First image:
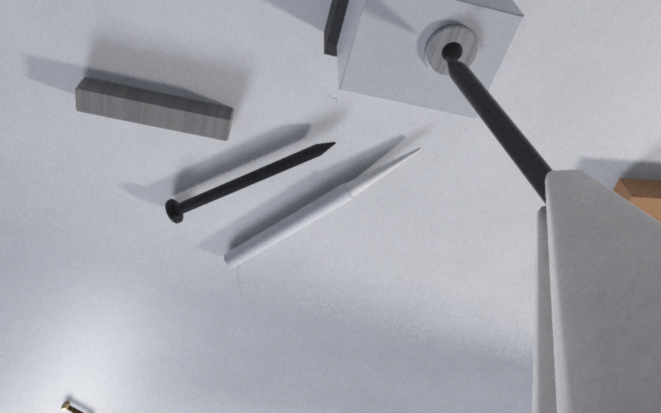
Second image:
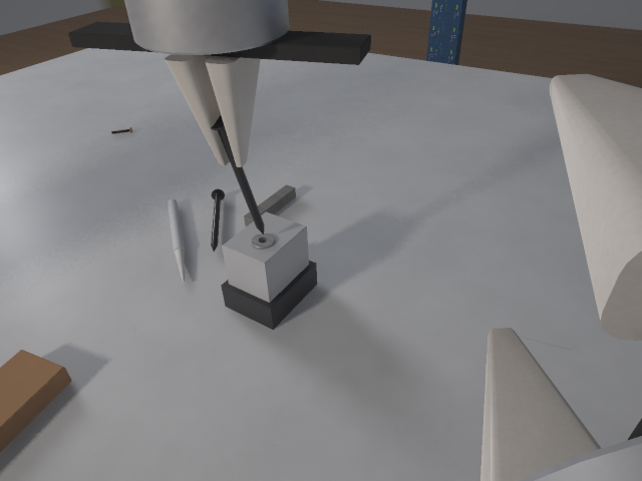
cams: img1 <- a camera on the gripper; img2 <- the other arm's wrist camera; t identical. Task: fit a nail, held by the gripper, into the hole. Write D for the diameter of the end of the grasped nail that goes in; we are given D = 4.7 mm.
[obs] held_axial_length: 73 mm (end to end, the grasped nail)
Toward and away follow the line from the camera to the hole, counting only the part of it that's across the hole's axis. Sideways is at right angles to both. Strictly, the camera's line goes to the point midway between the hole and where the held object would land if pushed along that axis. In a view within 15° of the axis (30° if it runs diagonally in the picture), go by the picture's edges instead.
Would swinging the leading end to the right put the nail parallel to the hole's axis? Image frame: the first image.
Yes
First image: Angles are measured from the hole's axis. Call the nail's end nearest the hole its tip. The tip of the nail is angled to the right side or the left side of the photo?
It is angled to the left side.
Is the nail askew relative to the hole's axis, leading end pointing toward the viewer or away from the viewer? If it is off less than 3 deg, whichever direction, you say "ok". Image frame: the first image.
Toward
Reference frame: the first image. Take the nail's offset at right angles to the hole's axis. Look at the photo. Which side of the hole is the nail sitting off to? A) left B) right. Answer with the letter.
A
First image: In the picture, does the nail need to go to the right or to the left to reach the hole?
It needs to go to the right.
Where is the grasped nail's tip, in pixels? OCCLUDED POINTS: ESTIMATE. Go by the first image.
(447, 57)
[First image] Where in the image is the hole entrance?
(452, 52)
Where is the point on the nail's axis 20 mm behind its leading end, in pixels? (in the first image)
(482, 102)
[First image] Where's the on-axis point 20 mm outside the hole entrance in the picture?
(468, 90)
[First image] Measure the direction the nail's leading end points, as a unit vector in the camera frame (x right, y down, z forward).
[-0.23, -0.67, 0.70]
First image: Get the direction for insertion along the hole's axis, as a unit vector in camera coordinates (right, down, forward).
[0.00, -0.63, 0.77]
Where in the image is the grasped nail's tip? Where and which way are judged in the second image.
(263, 234)
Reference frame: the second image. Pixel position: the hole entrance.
(262, 240)
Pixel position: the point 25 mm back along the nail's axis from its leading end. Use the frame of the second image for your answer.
(250, 200)
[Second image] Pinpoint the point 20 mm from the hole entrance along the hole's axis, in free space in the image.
(258, 209)
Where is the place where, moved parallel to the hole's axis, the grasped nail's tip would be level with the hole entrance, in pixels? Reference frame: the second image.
(263, 238)
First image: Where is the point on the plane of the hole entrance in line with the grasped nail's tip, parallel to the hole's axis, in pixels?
(445, 52)
